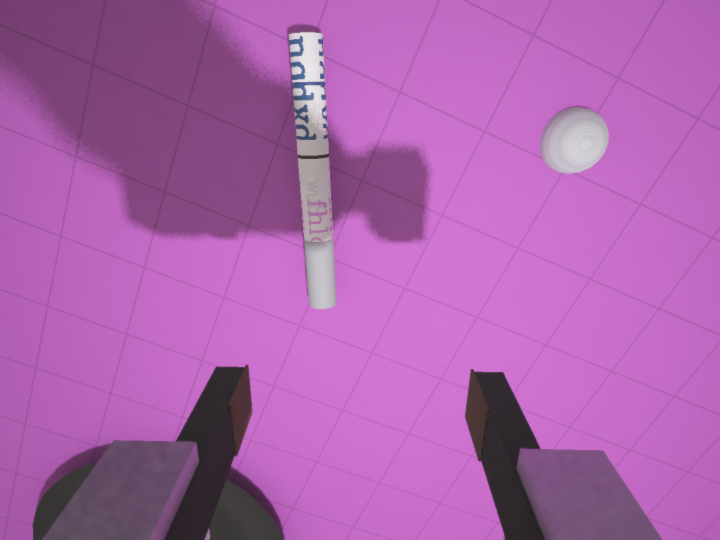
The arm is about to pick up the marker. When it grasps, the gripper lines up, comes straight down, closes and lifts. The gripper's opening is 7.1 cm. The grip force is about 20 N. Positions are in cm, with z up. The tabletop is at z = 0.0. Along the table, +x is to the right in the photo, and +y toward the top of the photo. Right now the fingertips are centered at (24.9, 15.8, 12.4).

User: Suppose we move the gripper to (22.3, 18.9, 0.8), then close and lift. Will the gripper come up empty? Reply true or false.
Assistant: false
